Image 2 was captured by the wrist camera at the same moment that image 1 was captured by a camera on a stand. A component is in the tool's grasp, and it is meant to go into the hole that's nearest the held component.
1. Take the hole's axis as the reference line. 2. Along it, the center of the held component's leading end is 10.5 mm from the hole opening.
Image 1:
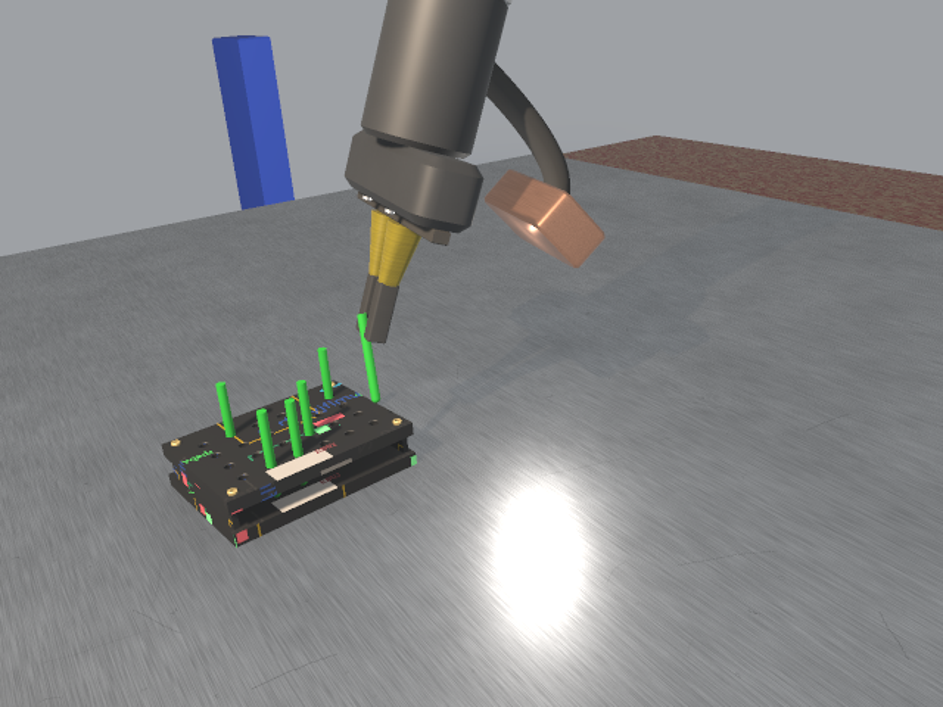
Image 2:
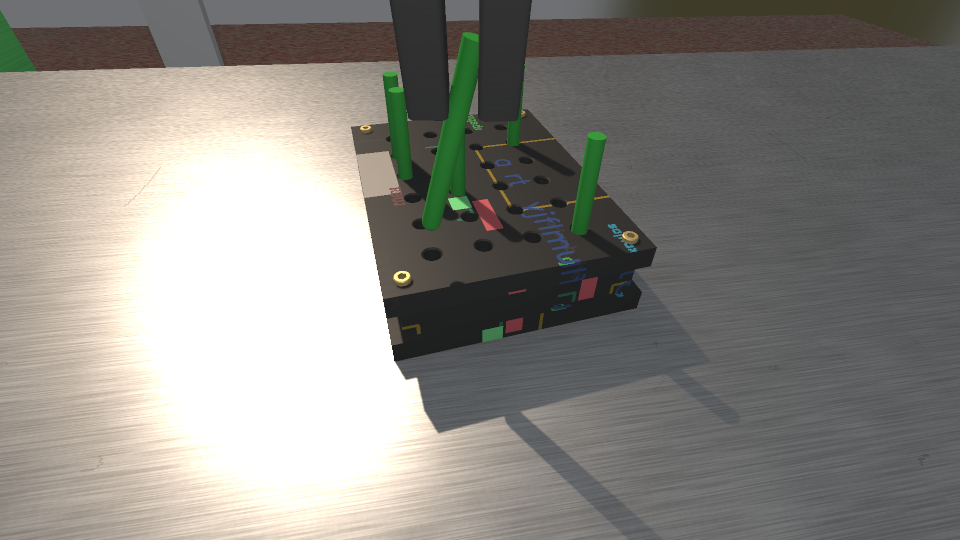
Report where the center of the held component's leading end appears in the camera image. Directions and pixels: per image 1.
[376, 402]

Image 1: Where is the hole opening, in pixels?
[373, 422]

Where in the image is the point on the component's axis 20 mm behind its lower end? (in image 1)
[370, 364]

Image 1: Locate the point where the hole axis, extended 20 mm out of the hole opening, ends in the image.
[369, 387]

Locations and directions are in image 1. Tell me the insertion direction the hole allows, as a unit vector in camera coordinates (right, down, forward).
[0.07, 0.92, 0.39]

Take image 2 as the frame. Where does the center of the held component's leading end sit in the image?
[429, 228]

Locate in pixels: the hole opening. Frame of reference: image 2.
[432, 253]

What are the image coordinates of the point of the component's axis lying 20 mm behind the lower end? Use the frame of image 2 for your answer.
[446, 159]

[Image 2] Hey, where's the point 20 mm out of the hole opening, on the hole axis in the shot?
[427, 189]

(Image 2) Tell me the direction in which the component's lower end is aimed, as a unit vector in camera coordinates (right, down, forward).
[-0.26, 0.72, 0.64]

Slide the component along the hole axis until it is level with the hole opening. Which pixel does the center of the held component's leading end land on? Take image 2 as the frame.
[432, 260]

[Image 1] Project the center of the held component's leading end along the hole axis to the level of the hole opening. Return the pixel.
[378, 421]

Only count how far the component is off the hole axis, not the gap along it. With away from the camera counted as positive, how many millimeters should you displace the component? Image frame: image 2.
3 mm

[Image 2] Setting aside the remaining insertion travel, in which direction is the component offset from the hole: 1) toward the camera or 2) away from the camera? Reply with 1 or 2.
1

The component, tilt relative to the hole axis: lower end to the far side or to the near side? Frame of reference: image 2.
far side

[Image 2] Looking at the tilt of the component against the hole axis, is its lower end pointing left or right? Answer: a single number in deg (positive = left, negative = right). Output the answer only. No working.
+14

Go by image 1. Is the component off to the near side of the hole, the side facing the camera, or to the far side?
far

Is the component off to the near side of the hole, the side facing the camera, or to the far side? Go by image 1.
far
